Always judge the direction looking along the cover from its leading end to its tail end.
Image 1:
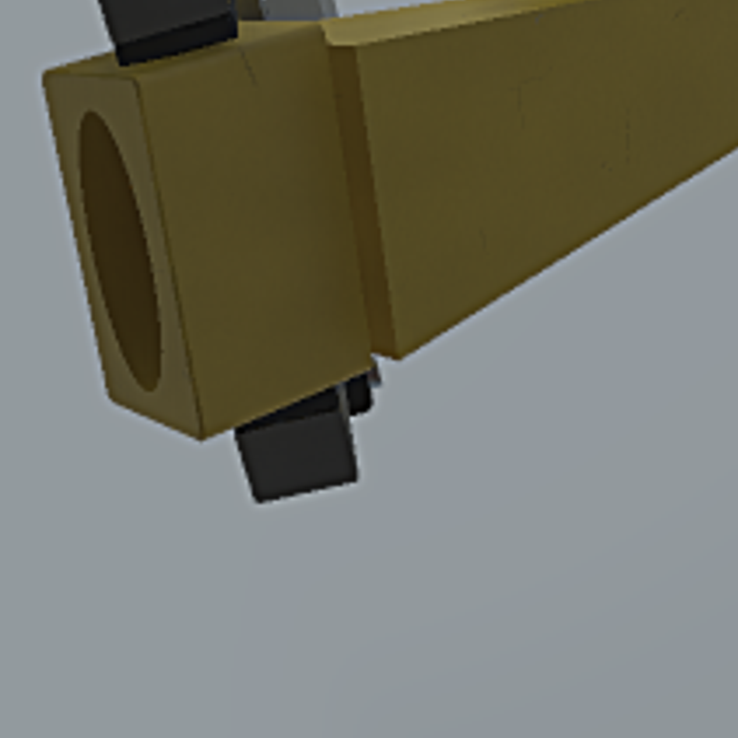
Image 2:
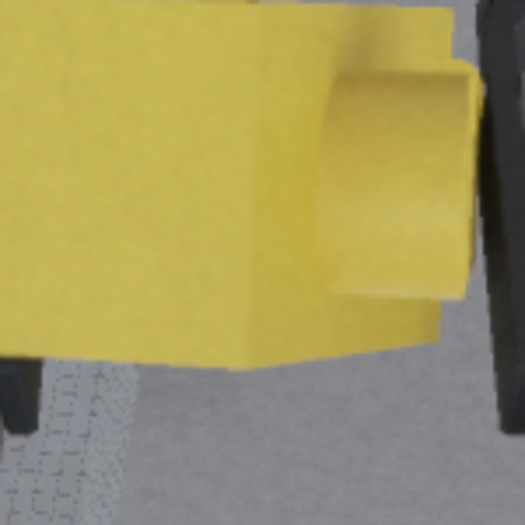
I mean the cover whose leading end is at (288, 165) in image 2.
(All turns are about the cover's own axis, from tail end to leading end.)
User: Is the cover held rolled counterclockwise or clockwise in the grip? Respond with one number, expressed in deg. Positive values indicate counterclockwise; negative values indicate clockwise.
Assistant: 2

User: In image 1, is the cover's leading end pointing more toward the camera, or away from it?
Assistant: toward
